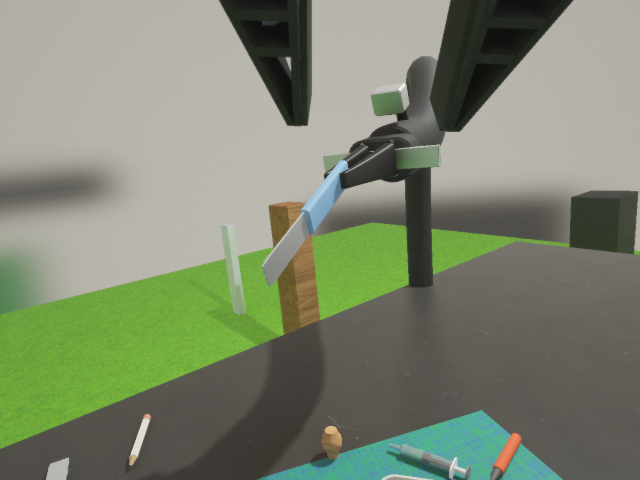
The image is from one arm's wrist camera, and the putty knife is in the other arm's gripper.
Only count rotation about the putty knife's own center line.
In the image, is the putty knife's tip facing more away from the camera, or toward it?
Toward
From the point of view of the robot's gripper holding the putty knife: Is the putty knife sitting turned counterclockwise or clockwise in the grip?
Counterclockwise
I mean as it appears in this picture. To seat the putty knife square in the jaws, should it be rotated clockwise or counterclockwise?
Counterclockwise
